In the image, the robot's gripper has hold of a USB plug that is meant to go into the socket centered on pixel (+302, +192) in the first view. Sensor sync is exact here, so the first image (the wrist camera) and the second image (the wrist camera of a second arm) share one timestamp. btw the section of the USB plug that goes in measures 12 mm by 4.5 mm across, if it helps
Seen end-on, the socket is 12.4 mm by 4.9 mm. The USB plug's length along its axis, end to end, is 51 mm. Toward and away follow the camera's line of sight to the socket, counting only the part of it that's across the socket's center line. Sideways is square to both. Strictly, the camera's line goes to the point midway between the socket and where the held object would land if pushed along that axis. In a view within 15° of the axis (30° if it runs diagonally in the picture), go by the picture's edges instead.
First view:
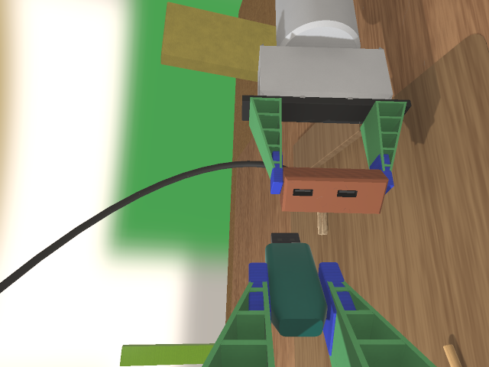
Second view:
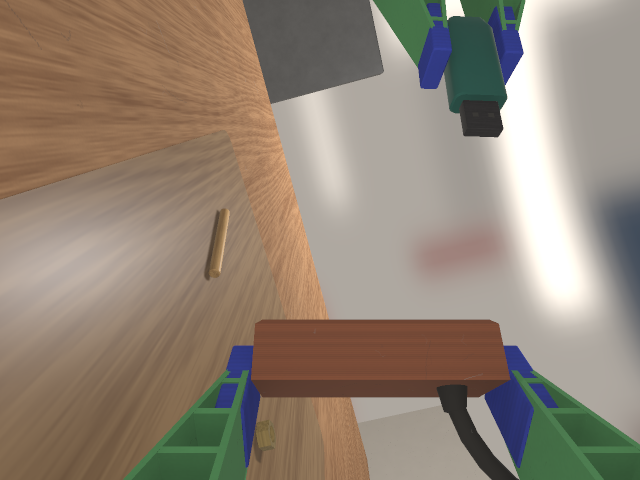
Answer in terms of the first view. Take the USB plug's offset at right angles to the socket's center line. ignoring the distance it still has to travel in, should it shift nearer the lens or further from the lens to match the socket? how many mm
further from the lens, 17.0 mm

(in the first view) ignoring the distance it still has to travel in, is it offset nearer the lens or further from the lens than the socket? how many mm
nearer the lens, 17.0 mm

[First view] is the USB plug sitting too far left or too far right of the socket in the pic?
too far left

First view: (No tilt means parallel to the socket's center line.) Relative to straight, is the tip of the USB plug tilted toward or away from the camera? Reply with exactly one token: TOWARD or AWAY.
AWAY

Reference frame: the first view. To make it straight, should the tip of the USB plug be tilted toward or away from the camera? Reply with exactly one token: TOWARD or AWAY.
TOWARD
